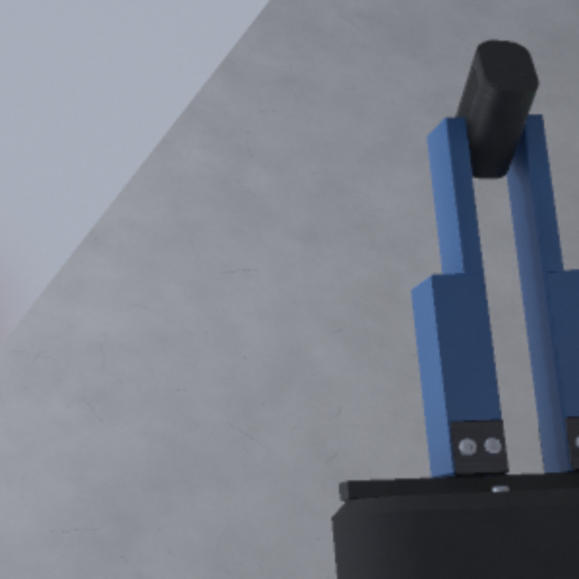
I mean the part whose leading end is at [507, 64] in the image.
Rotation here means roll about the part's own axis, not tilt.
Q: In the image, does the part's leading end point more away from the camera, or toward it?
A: Toward
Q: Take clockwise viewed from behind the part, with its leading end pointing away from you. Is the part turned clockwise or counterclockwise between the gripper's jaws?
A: Counterclockwise
